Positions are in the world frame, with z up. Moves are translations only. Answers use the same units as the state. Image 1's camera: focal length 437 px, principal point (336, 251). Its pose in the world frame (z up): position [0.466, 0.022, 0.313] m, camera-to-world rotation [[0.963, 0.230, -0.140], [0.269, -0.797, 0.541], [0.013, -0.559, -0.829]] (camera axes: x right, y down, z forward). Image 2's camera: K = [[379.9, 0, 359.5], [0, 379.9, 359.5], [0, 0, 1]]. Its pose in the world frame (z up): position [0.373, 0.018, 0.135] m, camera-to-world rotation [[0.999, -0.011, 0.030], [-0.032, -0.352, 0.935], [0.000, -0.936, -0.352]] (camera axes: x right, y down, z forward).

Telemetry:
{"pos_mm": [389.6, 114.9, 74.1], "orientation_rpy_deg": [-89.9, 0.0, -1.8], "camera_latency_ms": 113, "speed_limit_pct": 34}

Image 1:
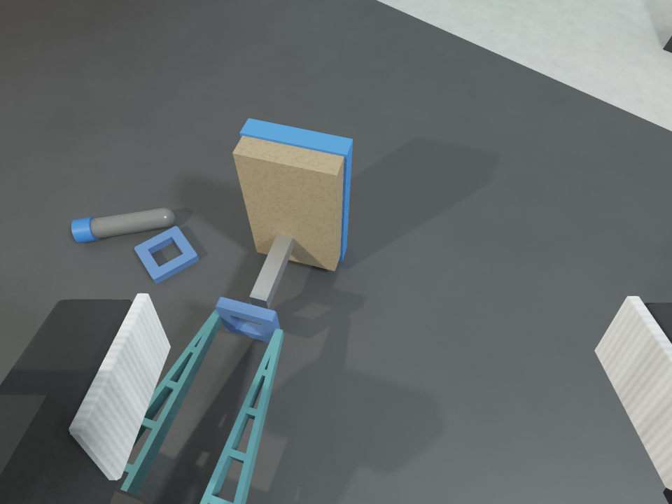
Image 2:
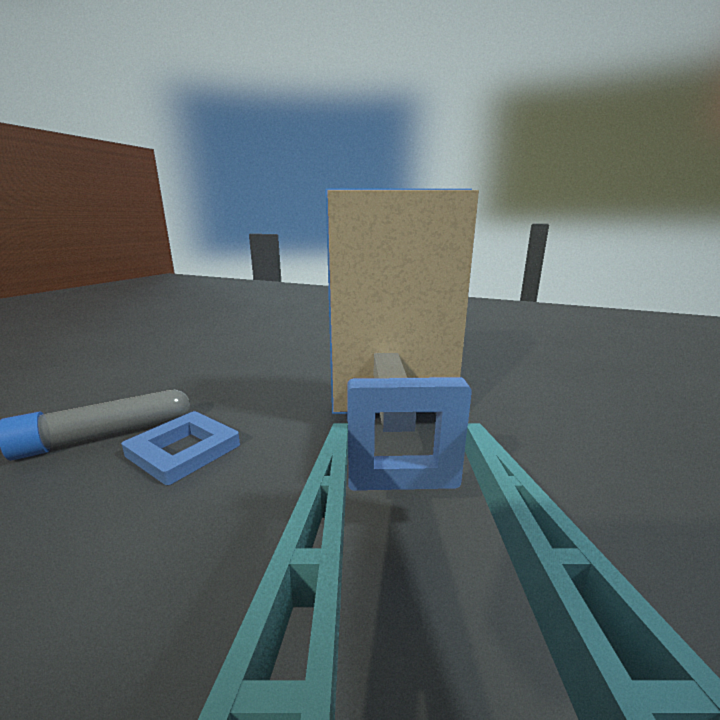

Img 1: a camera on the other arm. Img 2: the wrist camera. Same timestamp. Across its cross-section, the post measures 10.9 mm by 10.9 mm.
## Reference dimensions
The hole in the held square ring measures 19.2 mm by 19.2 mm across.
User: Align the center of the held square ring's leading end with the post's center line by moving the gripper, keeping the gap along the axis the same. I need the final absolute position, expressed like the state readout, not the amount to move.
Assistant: [389.6, 114.9, 72.3]

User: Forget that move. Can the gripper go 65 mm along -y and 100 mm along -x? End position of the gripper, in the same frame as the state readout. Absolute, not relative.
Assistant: [289.6, 49.9, 74.1]

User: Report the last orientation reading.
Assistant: [-89.9, 0.0, -1.8]
